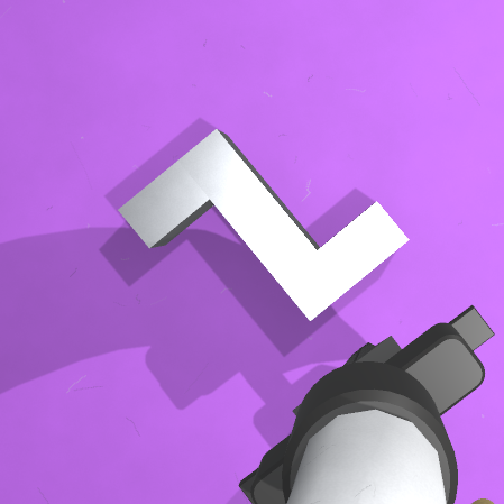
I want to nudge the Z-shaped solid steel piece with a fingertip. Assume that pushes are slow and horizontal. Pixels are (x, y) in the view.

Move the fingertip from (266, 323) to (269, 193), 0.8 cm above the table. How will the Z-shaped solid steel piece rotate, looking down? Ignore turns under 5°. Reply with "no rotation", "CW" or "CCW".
CCW
